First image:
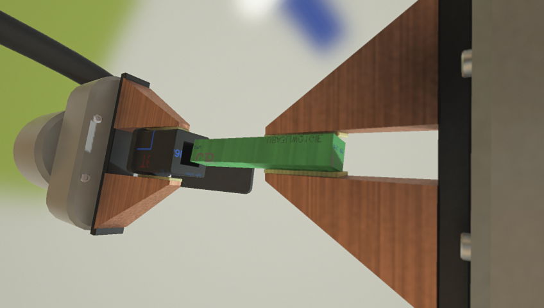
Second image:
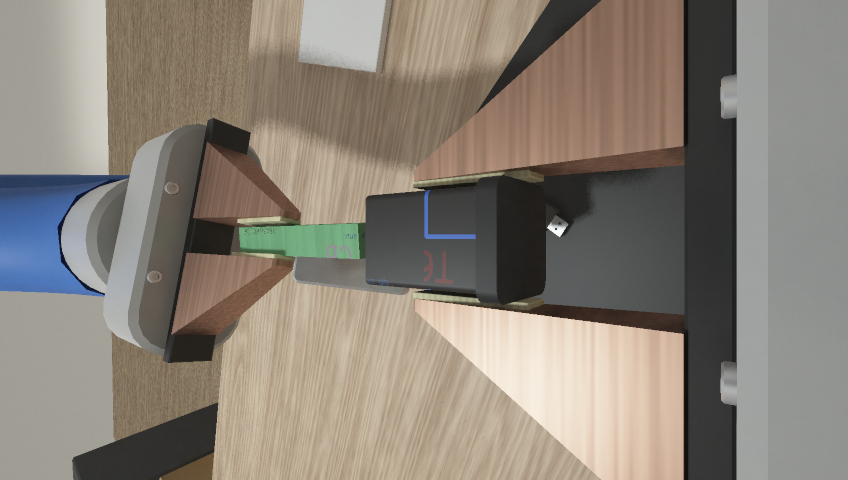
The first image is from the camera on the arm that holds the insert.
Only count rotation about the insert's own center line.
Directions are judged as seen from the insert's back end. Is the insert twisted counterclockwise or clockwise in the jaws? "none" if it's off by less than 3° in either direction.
clockwise
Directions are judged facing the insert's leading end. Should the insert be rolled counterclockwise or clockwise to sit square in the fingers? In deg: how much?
14.4° clockwise
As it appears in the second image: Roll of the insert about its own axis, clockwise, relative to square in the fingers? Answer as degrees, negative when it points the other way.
-14.4
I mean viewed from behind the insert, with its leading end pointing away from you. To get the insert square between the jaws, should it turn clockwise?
no
